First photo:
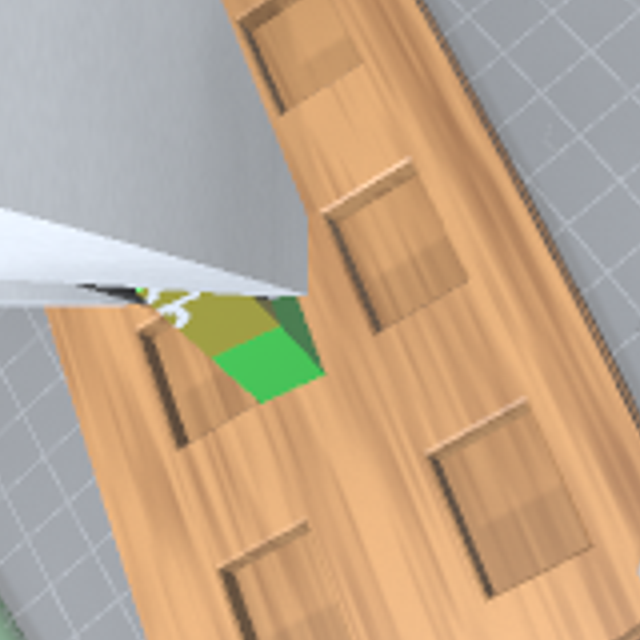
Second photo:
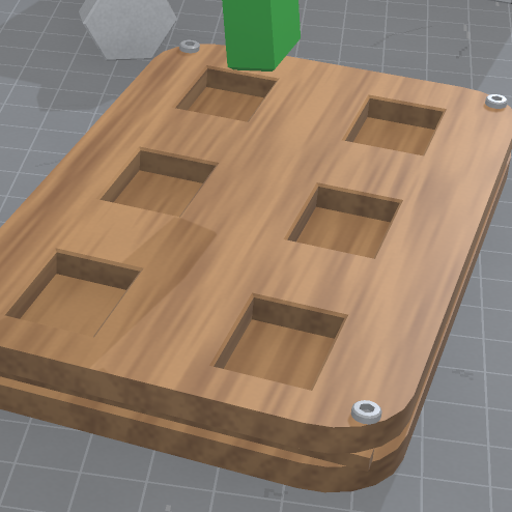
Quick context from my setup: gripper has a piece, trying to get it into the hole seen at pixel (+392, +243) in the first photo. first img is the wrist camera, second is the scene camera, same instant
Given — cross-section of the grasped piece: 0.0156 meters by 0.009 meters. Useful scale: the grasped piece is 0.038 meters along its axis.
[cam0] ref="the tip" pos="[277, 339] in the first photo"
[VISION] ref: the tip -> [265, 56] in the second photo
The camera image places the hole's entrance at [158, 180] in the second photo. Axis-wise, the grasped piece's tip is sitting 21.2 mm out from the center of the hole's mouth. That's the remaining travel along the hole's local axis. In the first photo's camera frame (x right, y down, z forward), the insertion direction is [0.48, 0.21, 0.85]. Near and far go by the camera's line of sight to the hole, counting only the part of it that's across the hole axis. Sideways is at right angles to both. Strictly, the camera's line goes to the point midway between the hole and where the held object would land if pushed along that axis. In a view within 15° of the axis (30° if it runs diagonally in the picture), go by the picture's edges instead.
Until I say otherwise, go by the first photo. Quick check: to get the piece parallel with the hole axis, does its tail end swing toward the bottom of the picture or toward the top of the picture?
down
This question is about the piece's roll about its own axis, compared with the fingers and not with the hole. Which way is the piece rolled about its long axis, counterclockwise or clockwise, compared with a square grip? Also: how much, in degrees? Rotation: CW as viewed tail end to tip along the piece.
counterclockwise, 24 degrees
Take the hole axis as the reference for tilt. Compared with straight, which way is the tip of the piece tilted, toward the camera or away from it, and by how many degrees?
Away from the camera, 4°
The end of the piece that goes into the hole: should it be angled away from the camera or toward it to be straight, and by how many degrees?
Toward the camera, 4°
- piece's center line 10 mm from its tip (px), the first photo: [249, 310]
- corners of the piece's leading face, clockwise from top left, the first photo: [237, 307], [287, 284], [319, 374], [267, 397]
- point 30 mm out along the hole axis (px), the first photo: [294, 161]
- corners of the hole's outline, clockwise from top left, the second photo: [140, 148], [216, 163], [178, 215], [99, 198]
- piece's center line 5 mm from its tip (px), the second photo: [263, 31]
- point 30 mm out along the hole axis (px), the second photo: [167, 31]
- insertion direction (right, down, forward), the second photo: [-0.02, 0.85, 0.52]
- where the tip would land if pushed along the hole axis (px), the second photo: [255, 158]
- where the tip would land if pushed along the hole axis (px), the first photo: [349, 383]
